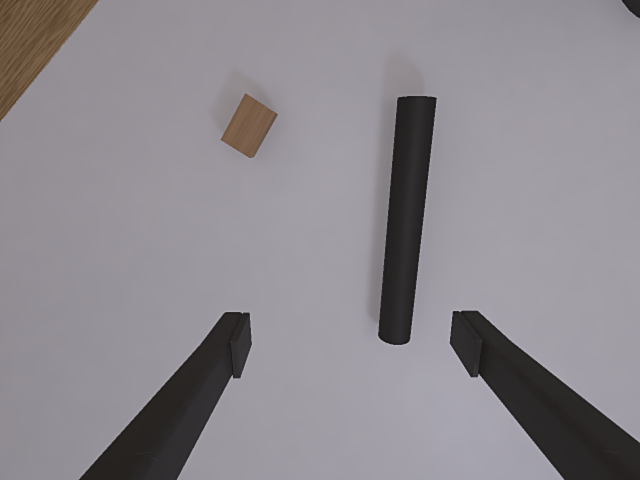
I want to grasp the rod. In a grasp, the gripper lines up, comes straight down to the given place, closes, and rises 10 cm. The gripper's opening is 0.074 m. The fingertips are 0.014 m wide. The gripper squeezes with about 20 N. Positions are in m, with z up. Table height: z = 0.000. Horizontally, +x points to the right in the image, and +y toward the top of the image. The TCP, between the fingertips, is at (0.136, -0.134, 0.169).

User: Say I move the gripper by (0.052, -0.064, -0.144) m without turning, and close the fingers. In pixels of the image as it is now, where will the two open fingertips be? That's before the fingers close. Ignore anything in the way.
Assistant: (353, 307) and (445, 307)

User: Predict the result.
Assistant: It slips out of the fingers as they lift.

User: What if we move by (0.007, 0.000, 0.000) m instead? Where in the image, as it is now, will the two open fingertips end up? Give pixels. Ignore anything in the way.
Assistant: (269, 328) and (468, 327)
